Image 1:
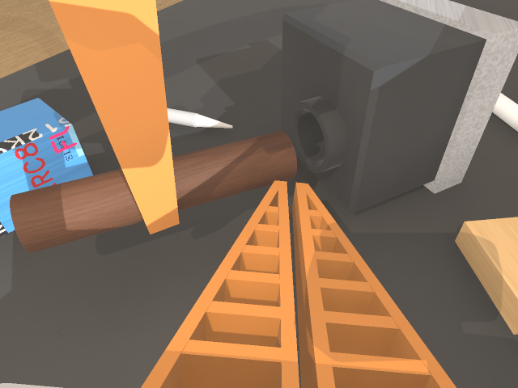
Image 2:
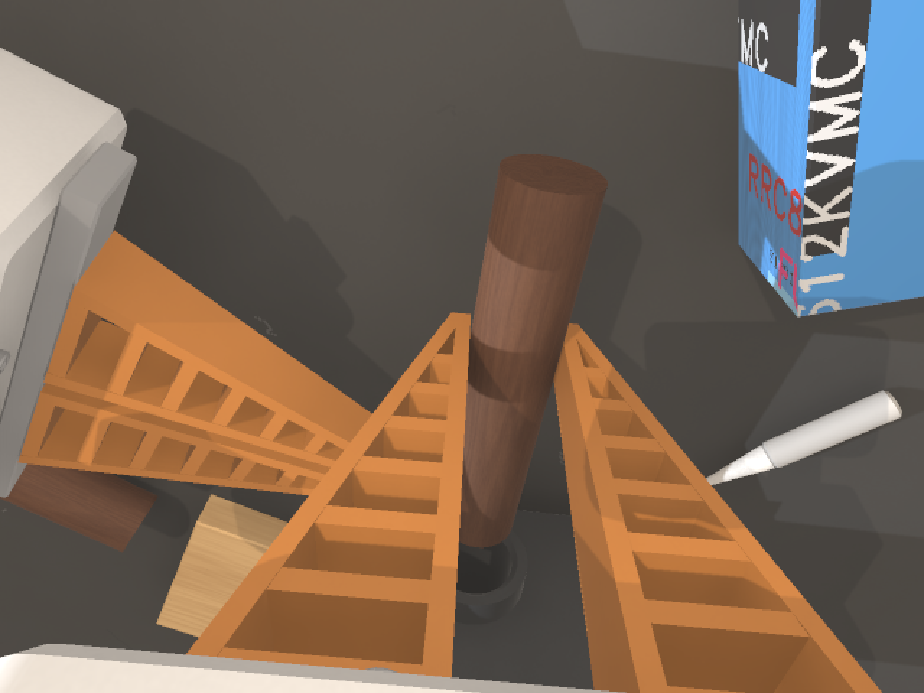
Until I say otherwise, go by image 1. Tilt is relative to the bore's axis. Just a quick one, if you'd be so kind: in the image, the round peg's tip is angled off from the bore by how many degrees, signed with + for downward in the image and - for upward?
+3°

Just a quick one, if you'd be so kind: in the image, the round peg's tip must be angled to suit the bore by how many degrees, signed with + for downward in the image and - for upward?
-3°

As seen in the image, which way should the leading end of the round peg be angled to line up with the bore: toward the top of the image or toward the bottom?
top

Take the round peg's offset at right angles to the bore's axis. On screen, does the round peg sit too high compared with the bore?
No

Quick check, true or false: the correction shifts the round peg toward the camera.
True
